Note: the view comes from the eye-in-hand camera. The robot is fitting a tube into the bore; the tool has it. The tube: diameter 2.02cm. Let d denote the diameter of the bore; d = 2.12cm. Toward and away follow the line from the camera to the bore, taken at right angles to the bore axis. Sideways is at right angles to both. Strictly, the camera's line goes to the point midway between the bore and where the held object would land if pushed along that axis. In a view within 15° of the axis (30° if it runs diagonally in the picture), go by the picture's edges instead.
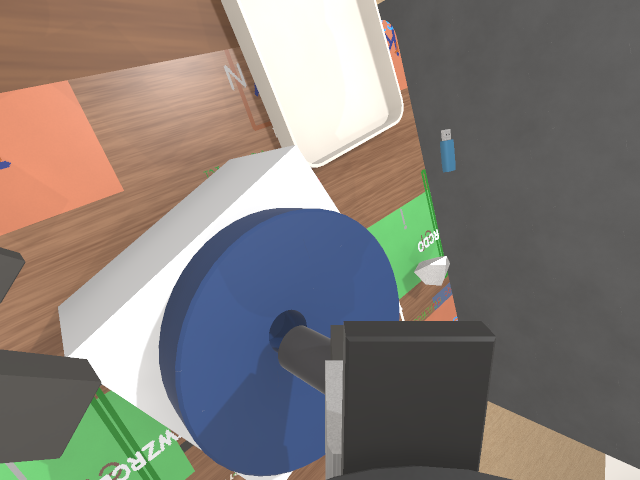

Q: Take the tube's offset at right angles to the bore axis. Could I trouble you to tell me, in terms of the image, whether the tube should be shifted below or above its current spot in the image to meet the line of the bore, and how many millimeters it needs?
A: Above, 4.5 mm

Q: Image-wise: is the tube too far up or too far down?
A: Too far down

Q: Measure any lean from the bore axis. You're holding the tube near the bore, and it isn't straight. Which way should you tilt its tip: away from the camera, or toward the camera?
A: away
